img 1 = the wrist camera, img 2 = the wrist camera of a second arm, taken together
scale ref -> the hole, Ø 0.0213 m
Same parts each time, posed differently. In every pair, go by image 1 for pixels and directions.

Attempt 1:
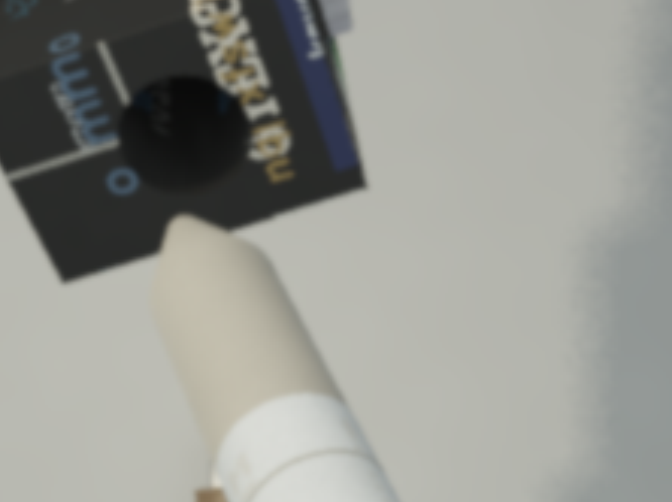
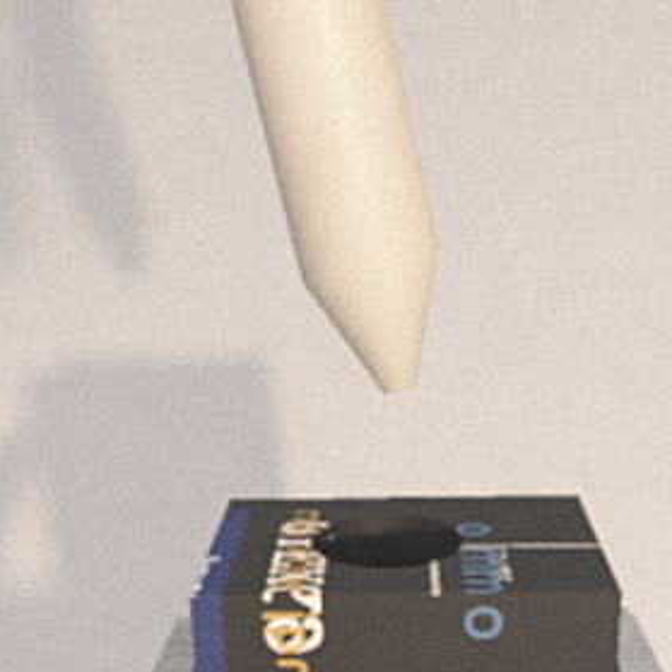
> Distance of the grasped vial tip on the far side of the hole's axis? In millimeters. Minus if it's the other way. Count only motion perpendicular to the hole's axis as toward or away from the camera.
3.4
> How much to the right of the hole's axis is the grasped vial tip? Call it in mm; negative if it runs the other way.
-1.0
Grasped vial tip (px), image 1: [183, 229]
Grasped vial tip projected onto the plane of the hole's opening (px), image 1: [180, 156]

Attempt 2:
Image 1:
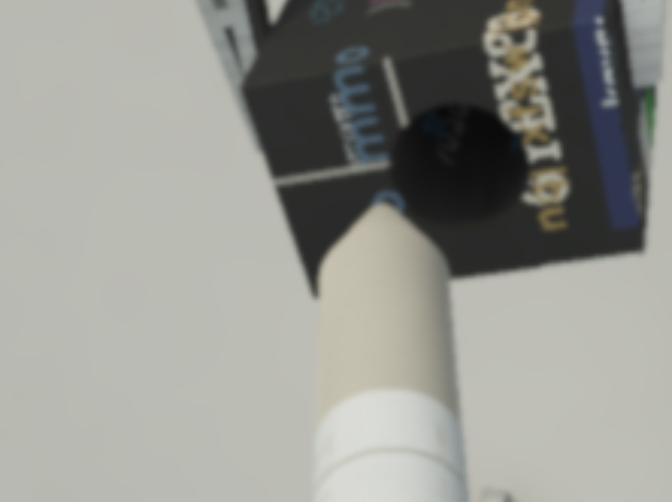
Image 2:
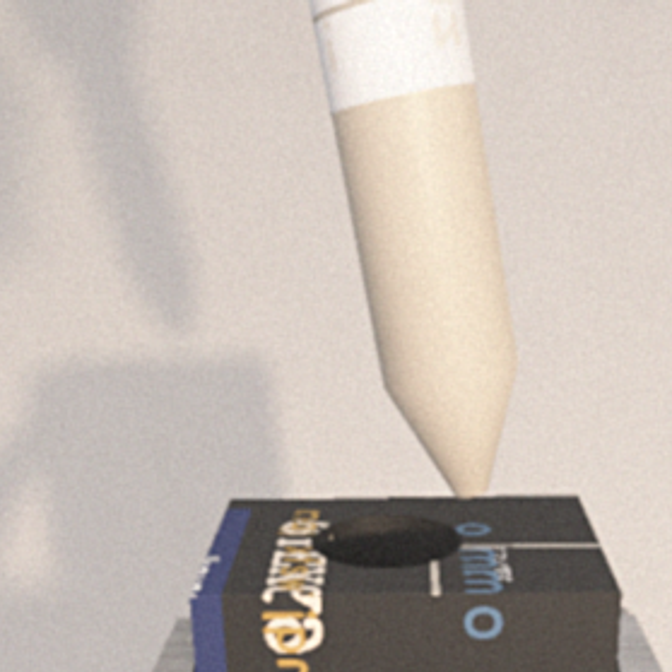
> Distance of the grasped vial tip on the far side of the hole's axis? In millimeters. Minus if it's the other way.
8.2
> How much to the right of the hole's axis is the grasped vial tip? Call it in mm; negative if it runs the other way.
-9.0
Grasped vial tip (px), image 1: [382, 217]
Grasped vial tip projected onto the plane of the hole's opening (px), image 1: [389, 197]

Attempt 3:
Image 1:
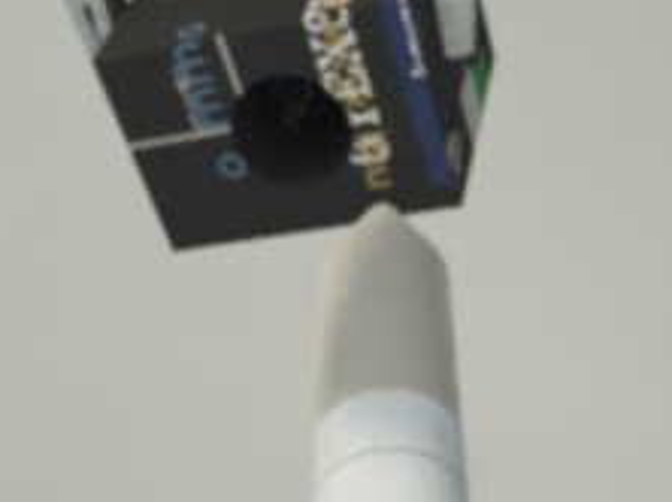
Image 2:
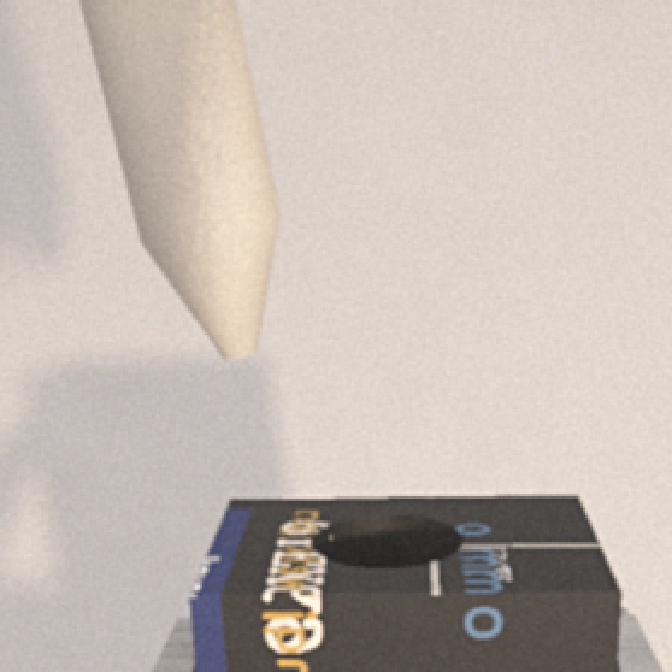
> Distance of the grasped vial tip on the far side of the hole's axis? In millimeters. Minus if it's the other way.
-7.9
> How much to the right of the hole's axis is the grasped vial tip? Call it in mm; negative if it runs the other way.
17.7
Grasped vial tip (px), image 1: [382, 217]
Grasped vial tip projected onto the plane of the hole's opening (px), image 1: [407, 130]

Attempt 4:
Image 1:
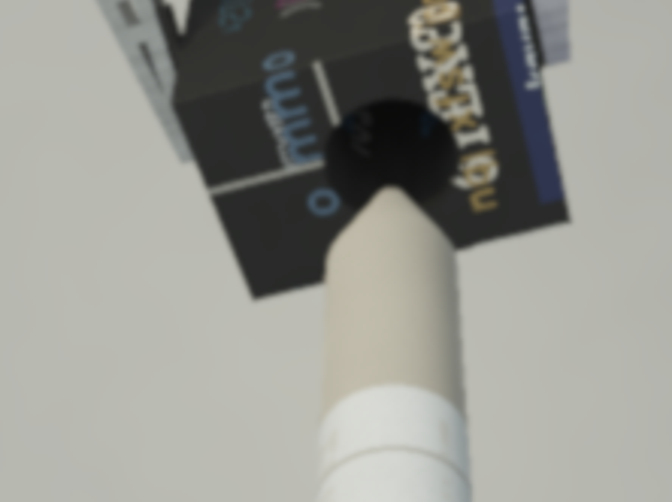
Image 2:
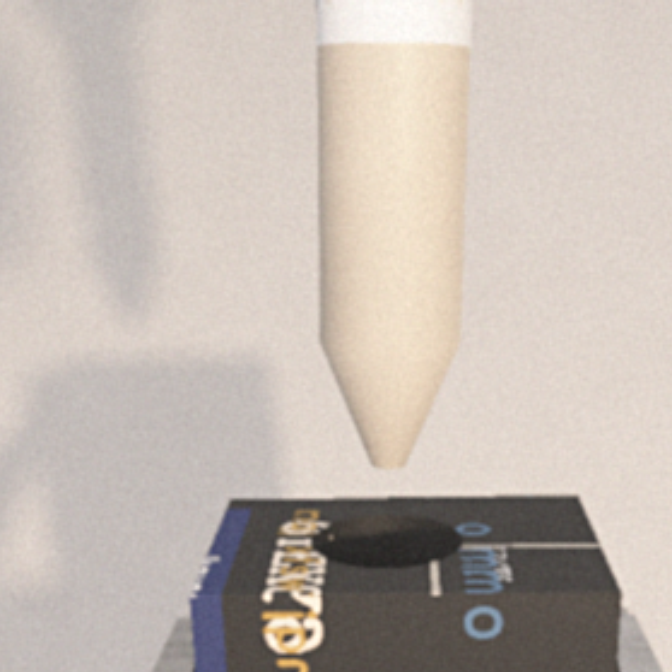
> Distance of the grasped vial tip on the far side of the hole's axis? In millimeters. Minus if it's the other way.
0.3
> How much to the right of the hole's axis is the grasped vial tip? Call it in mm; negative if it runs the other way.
-0.3
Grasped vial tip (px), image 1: [391, 201]
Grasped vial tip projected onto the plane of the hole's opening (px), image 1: [390, 163]

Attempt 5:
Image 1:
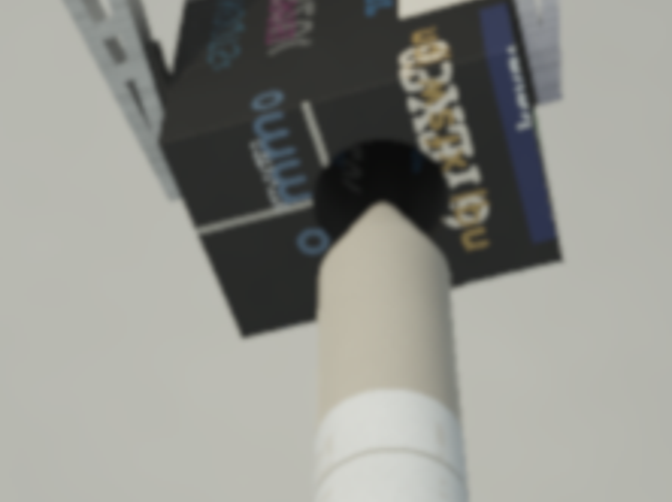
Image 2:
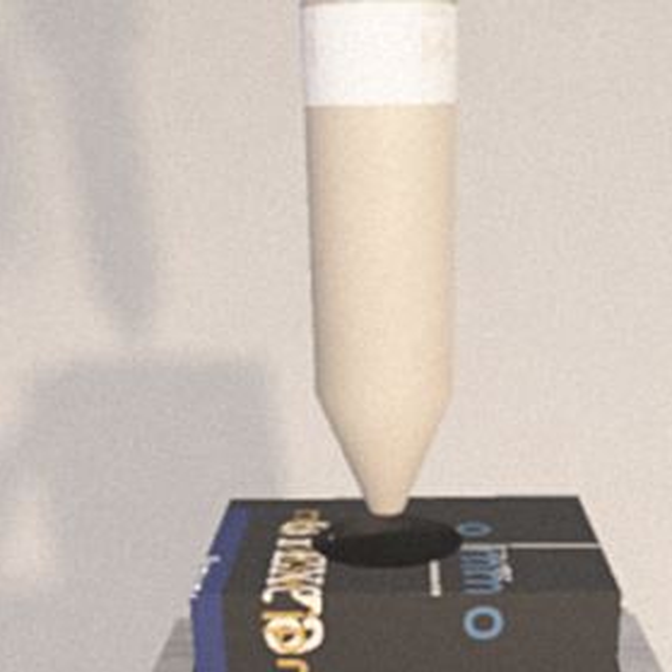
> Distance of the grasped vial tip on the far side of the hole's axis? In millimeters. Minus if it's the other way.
0.0
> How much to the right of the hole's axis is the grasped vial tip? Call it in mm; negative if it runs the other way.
0.0
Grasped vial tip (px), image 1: [382, 217]
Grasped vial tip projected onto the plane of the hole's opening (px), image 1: [382, 201]
